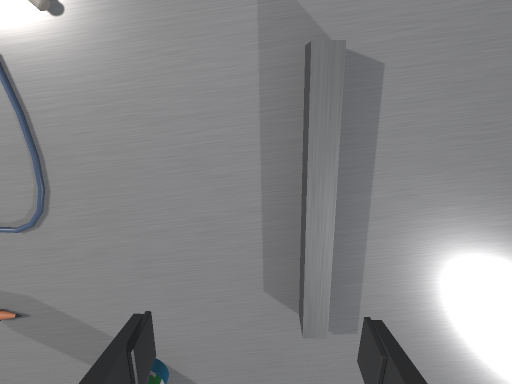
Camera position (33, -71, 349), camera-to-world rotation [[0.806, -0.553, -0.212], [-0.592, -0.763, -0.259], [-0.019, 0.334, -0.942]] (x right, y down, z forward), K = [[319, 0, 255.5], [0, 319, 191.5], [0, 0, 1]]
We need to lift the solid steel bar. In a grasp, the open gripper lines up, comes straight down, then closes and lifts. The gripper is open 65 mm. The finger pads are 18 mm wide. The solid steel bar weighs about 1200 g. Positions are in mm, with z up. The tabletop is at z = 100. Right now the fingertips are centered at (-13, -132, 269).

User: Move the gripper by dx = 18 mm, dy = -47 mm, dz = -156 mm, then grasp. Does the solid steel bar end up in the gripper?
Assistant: Yes

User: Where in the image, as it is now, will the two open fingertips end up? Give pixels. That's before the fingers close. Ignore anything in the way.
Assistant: (271, 214) and (352, 216)
